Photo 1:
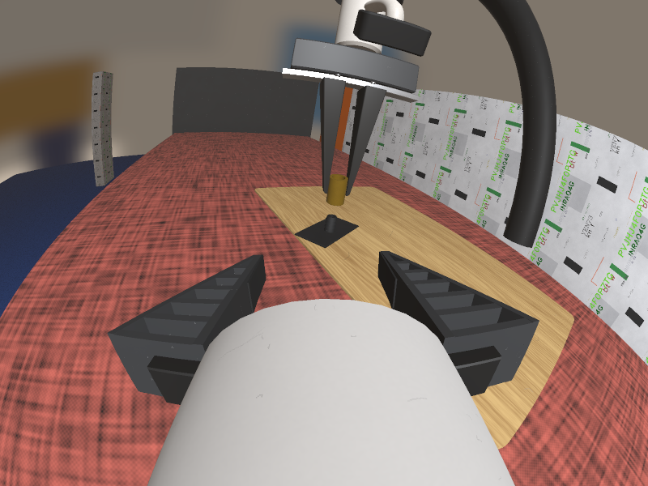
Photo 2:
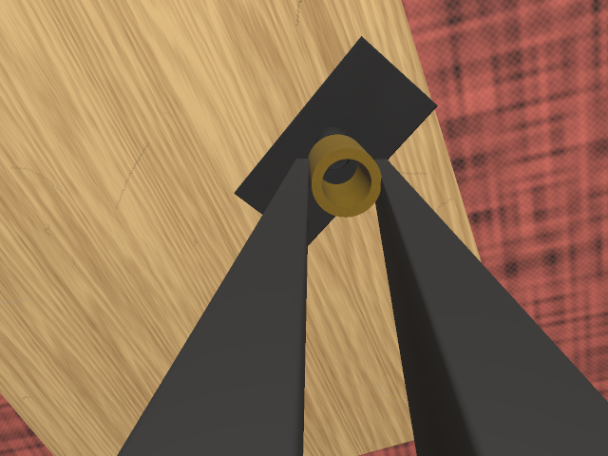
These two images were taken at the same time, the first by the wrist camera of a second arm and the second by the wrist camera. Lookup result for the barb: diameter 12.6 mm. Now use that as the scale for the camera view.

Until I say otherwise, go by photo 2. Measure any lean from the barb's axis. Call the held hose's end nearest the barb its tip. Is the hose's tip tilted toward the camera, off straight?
No.

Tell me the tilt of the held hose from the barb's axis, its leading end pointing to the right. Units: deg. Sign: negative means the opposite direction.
-4

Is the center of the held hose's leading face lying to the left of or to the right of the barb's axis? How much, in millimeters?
0.5 mm right

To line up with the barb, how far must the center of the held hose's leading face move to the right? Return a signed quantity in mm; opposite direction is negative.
-0.5

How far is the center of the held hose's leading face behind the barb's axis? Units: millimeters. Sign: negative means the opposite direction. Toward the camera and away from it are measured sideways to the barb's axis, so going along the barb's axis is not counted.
-2.3
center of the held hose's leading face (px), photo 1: [335, 201]
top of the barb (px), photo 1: [332, 215]
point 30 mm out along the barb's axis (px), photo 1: [337, 189]
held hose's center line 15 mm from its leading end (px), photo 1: [337, 188]
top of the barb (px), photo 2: [334, 156]
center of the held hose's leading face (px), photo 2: [336, 164]
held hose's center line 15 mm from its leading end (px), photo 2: [341, 173]
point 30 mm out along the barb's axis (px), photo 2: [337, 185]
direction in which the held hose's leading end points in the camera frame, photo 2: [-0.03, -0.31, 0.95]
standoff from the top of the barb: 16.7 mm
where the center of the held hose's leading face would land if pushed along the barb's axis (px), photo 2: [334, 149]
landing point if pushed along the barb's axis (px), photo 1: [332, 216]

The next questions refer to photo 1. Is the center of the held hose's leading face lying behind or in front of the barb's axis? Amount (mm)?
2.3 mm in front

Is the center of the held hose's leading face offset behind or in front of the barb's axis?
in front
